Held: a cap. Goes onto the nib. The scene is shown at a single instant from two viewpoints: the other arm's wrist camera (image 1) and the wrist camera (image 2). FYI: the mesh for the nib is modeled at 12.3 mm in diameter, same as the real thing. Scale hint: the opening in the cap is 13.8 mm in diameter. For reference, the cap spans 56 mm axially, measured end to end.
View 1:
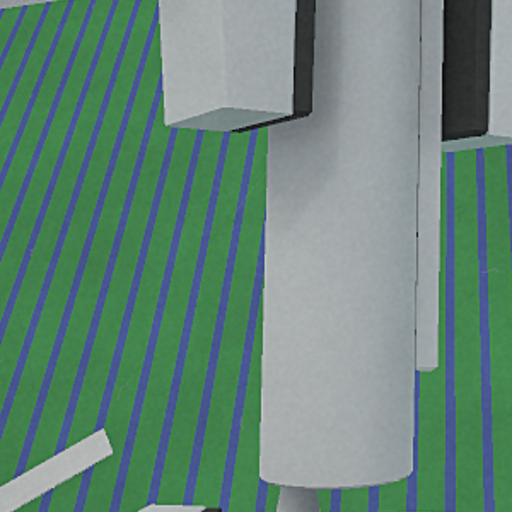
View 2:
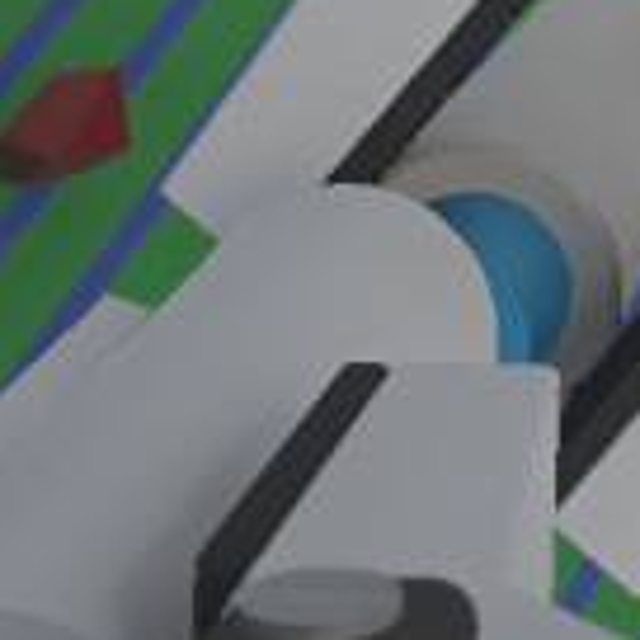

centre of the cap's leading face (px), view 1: [337, 474]
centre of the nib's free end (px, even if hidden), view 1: [299, 481]
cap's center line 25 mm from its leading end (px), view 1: [342, 247]
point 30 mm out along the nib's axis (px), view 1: [307, 212]
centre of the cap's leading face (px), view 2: [346, 333]
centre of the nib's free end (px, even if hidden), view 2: [404, 392]
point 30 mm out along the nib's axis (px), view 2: [263, 599]
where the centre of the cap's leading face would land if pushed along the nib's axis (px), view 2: [350, 327]
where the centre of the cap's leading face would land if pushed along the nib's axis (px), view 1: [337, 484]
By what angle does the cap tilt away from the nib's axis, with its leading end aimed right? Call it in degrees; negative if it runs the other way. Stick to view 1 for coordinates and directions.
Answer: 1
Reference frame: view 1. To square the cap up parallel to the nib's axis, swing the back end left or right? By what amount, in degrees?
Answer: 1° right
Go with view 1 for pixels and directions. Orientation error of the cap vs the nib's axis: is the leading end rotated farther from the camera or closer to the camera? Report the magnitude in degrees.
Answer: 1° closer
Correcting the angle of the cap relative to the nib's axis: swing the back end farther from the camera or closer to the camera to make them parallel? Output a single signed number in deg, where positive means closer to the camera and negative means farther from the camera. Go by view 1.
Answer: 1
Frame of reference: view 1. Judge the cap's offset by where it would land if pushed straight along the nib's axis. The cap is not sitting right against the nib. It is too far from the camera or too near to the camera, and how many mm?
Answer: Too near to the camera, by 2.0 mm.
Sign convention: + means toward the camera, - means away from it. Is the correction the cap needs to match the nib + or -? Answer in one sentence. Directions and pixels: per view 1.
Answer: The correction is -.
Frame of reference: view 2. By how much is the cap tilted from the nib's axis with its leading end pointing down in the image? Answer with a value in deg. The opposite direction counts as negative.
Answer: -2
